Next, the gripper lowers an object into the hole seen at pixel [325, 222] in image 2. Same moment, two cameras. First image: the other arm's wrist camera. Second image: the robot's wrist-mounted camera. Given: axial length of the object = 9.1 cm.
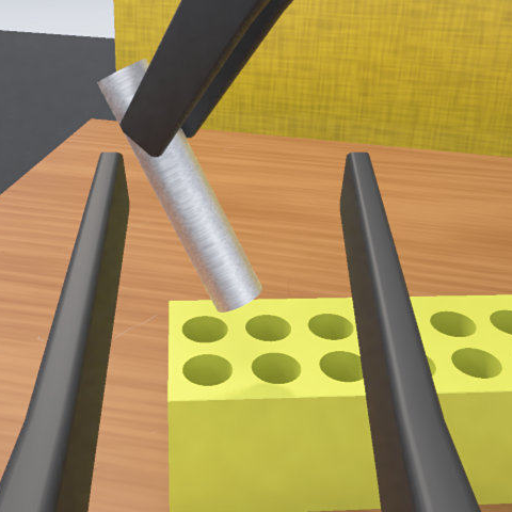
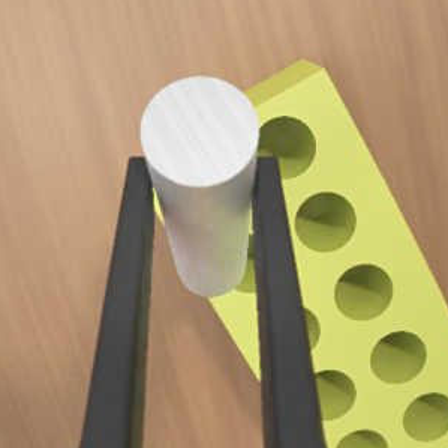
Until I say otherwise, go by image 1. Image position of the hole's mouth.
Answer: [268, 327]
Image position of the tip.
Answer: [239, 298]
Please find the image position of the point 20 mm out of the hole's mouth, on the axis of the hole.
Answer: [270, 287]
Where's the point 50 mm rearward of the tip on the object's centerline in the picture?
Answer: [176, 176]
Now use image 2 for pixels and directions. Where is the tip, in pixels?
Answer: [211, 263]
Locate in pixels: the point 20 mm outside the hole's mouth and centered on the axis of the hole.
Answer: [335, 240]
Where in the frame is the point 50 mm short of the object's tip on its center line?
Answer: [206, 207]
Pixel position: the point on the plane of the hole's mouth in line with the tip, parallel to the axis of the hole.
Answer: [211, 228]
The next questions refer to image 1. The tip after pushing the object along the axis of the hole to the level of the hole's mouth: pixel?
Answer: [236, 376]
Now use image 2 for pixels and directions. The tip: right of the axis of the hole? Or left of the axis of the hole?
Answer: left
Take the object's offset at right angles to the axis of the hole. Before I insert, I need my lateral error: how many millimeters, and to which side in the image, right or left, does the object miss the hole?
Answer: 34.7 mm, left
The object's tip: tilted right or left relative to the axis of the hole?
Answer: left
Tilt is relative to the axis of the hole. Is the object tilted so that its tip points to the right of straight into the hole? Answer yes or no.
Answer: no
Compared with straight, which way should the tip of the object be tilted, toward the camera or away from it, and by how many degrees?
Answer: Toward the camera, 30°
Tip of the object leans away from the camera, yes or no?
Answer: Yes
